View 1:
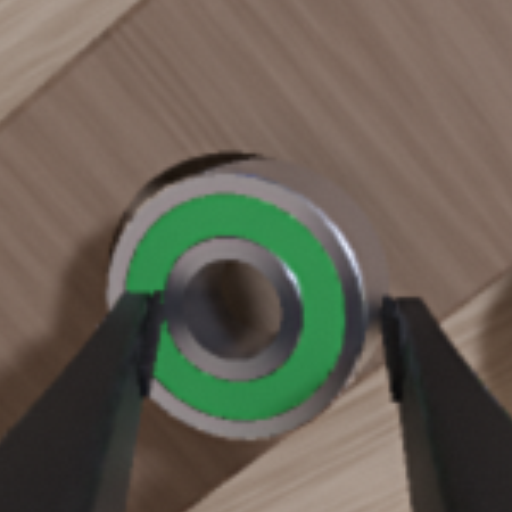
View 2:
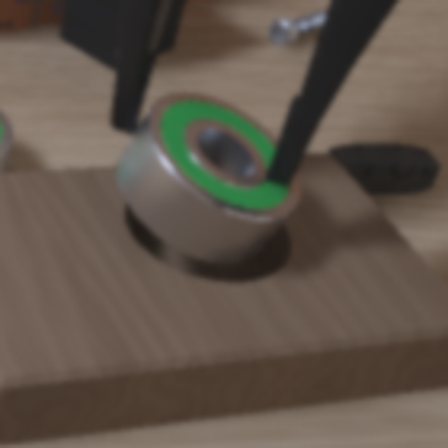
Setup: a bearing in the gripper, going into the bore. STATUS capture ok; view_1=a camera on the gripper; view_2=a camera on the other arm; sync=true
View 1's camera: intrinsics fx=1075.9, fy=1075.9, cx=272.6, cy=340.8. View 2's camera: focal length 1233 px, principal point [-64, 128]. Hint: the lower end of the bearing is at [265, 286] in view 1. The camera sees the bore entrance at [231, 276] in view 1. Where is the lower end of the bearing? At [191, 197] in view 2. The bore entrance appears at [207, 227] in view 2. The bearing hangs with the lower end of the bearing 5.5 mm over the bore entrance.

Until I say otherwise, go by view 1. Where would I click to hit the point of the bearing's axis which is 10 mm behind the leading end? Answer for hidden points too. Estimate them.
[239, 304]

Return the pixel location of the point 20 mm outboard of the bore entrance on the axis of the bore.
[225, 320]

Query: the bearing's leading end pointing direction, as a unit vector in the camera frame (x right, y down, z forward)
[0.30, -0.27, 0.91]

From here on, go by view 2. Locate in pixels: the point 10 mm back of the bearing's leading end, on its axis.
[217, 163]

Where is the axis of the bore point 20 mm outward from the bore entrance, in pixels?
[232, 142]

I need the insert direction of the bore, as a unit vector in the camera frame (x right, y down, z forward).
[-0.11, 0.83, 0.55]

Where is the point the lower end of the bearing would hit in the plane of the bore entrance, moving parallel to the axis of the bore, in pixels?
[184, 219]

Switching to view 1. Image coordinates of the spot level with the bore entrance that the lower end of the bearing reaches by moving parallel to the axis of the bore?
[266, 275]

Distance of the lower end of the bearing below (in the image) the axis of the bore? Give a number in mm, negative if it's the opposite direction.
-0.2

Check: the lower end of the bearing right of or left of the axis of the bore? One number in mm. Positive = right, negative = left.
4.5

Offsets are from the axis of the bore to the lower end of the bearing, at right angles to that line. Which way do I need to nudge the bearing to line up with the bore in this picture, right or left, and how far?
Left, 4.5 mm

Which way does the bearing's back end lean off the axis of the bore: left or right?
Left

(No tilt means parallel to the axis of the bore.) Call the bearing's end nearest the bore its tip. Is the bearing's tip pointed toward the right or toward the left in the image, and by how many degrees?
Toward the right, 18°

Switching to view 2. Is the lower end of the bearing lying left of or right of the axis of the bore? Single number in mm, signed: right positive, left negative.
-4.5

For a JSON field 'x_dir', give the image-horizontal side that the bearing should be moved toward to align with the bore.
right
